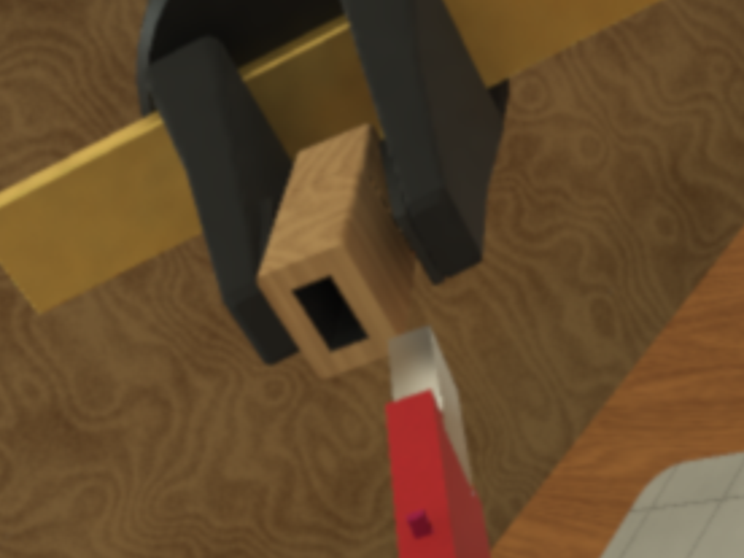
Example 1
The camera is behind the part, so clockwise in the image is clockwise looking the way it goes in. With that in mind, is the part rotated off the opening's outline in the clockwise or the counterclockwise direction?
It's rotated off in the clockwise direction.

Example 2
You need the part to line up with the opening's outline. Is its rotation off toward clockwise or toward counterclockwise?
It's off toward clockwise.

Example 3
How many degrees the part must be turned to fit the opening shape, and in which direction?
7° counterclockwise

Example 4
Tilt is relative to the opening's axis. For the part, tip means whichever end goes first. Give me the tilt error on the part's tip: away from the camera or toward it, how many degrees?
Away from the camera, 5°

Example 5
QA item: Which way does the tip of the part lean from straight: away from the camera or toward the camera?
The tip leans 5° away from the camera.

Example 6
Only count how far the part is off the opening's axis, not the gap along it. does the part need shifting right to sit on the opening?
no

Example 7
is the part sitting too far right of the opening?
yes

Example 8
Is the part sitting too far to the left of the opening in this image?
No

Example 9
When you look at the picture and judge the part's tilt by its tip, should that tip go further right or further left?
The tip should go further right.
